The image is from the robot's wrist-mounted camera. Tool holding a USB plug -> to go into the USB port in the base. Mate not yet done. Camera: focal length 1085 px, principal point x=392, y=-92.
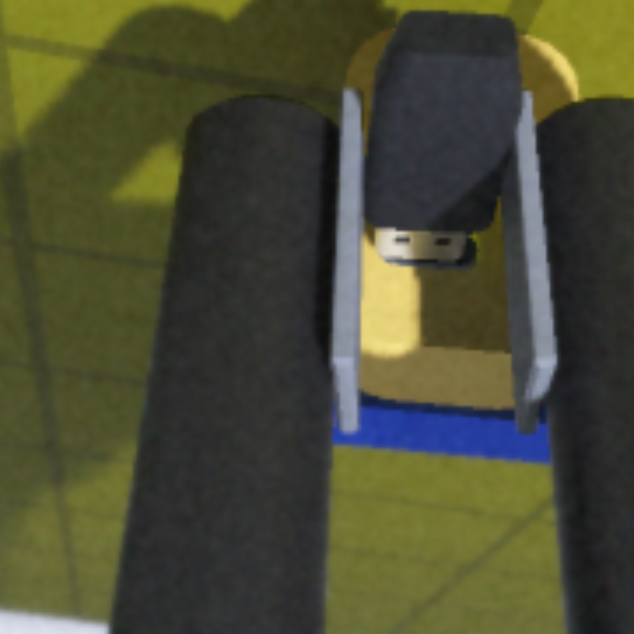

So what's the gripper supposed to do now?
Swing the USB plug's rear end 4° left and 7° toward the camera, pivoting on its tip. Twist it 4° clockwise, as seen from its rear end. Shift the USB plug 0.1 cm right. Then slide it straight in.
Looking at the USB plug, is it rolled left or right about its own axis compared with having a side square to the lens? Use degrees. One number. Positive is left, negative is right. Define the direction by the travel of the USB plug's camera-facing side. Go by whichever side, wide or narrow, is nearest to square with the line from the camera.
-10
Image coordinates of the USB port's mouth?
x=428, y=246
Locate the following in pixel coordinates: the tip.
x=418, y=248
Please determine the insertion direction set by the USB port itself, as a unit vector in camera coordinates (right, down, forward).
[0.00, 0.67, 0.74]
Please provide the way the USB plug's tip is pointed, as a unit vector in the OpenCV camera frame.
[-0.09, 0.75, 0.66]
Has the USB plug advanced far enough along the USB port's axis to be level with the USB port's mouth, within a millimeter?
Yes
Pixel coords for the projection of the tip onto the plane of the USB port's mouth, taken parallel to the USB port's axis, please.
x=418, y=250
